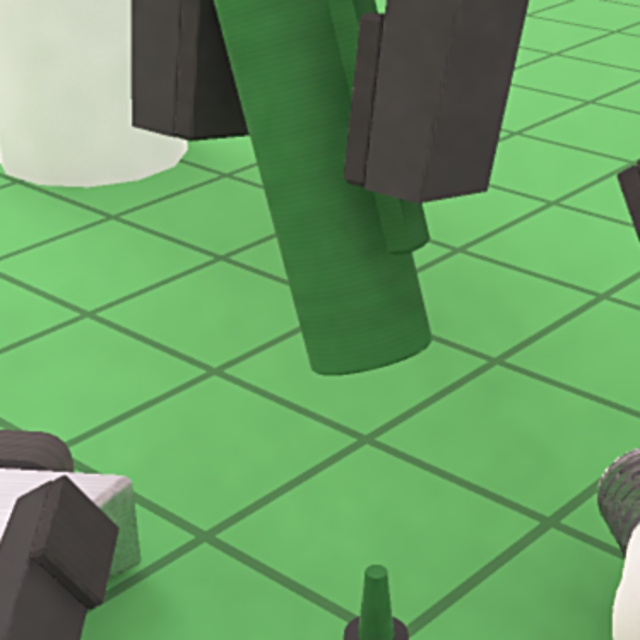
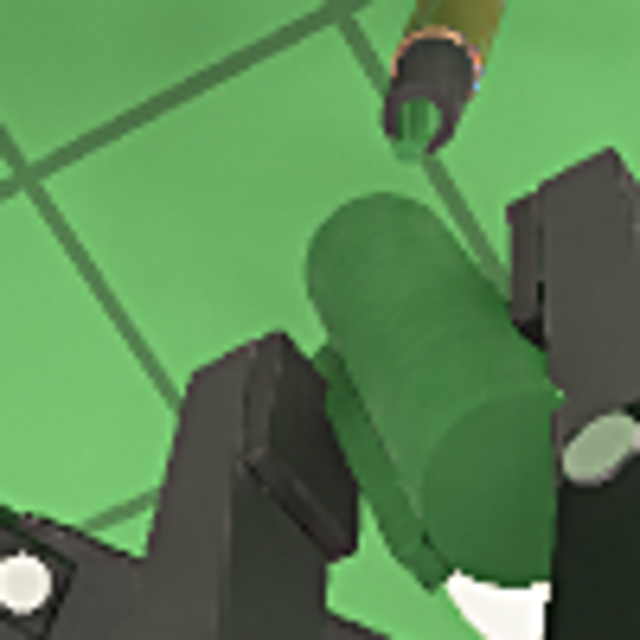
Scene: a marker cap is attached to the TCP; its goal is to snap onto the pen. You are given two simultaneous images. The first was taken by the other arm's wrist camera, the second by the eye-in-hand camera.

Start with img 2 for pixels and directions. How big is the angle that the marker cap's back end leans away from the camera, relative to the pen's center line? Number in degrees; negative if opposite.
-14
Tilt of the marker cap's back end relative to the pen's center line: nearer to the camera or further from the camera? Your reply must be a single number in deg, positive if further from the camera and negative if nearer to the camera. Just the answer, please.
-14
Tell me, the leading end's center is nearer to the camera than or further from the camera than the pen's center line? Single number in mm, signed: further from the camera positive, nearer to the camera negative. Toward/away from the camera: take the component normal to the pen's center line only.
-0.4
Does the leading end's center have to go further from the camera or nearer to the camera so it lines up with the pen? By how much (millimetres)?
Further, 0.4 mm
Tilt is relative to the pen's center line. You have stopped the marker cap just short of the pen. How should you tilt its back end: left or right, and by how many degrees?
Left, 14°
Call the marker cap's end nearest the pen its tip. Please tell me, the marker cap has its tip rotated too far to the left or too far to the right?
Too far to the left.
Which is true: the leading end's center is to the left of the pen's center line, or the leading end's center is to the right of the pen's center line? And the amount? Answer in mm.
Right, 1.3 mm
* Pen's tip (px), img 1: (376, 571)
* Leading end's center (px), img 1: (372, 355)
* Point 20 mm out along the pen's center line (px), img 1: (376, 409)
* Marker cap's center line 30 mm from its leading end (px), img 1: (294, 45)
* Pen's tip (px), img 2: (406, 151)
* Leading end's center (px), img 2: (380, 267)
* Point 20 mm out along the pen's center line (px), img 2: (373, 240)
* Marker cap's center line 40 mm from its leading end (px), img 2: (491, 441)
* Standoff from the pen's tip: 25.3 mm
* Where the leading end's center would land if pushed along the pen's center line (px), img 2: (421, 152)
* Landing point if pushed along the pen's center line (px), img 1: (372, 564)
